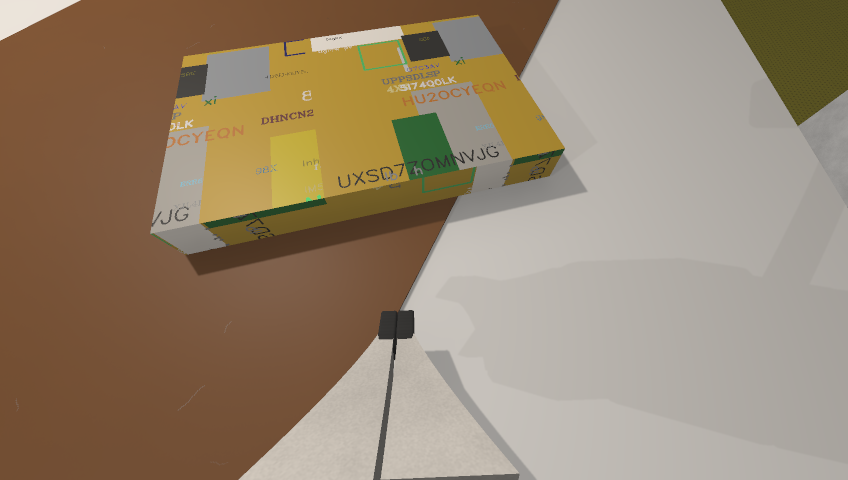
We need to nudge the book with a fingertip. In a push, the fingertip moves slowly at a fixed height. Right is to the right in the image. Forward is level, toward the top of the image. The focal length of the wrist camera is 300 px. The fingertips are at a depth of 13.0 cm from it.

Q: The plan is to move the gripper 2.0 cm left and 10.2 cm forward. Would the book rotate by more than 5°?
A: No

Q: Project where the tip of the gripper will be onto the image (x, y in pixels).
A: (370, 143)

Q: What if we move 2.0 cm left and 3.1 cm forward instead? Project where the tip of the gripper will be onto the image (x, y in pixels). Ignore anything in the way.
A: (358, 252)

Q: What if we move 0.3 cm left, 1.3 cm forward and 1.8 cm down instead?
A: (396, 299)

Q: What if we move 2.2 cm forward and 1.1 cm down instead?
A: (401, 277)
